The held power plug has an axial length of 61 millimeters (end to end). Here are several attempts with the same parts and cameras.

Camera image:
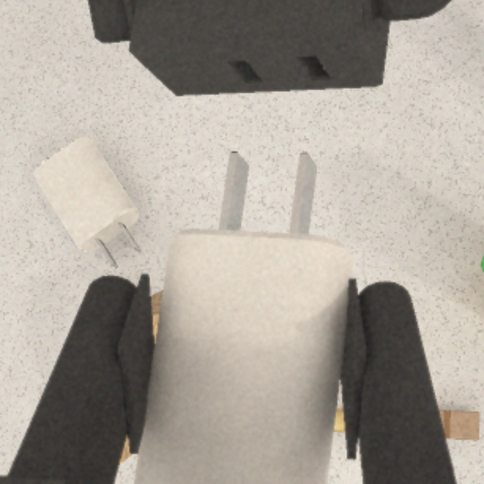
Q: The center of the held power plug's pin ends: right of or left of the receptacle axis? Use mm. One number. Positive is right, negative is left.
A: 1.1
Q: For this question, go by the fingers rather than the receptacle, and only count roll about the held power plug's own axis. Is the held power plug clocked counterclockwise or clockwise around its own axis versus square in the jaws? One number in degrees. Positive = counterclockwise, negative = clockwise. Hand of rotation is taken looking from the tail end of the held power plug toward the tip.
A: 17

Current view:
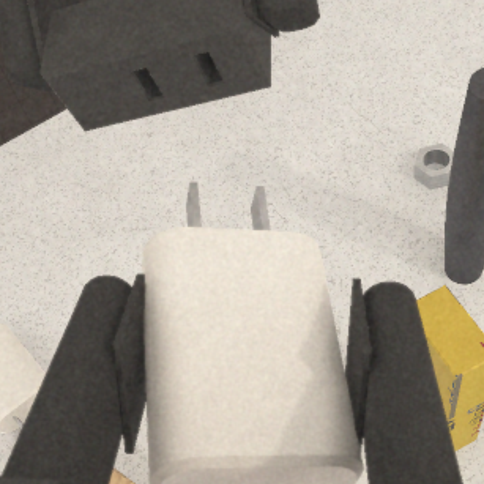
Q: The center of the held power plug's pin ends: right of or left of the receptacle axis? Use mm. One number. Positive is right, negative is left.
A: 10.1
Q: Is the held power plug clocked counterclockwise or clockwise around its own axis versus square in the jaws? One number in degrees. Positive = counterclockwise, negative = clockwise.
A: -11

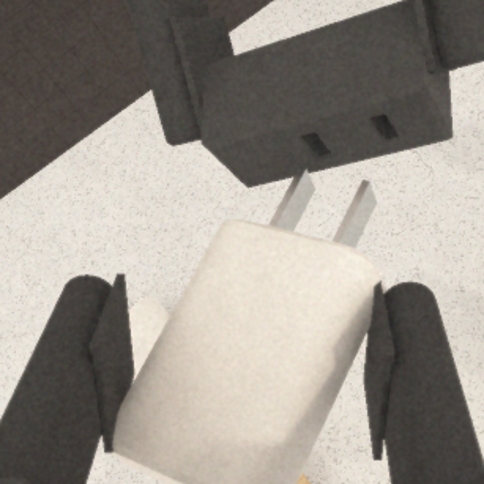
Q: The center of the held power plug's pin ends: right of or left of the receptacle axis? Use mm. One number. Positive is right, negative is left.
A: -1.9
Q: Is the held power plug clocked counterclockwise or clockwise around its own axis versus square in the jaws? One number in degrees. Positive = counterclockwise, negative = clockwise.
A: 20

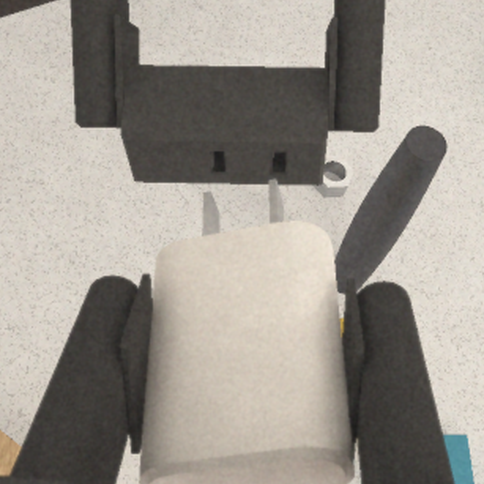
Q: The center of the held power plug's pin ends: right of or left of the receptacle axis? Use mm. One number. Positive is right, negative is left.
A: -0.7
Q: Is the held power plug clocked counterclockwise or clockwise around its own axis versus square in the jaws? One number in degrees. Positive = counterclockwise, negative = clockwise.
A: 13

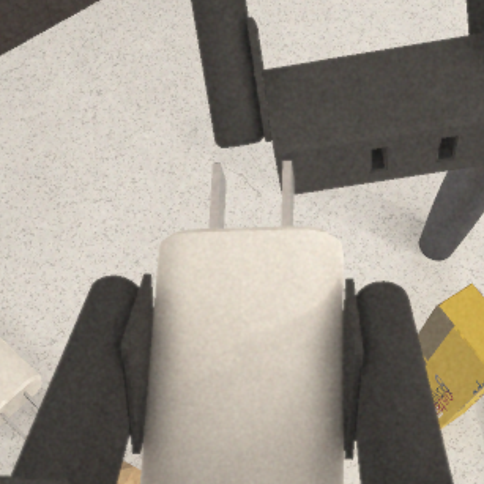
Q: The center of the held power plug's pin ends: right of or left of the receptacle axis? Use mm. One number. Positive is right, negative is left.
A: -29.1
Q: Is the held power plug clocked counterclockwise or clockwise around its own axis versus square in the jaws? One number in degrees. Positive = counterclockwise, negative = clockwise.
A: 6

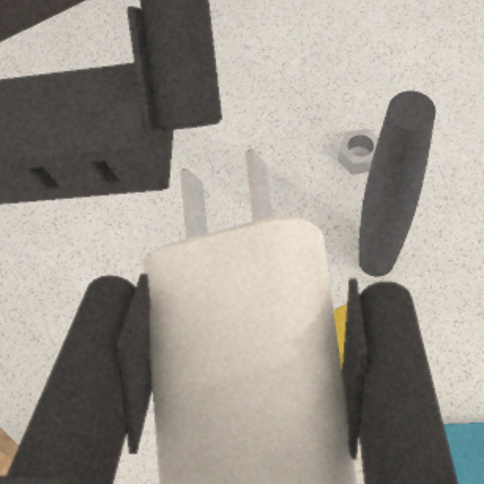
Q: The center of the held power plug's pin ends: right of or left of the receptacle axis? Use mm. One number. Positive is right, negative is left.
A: 26.8
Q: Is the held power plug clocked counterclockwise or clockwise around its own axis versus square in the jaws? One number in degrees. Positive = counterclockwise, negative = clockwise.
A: 21
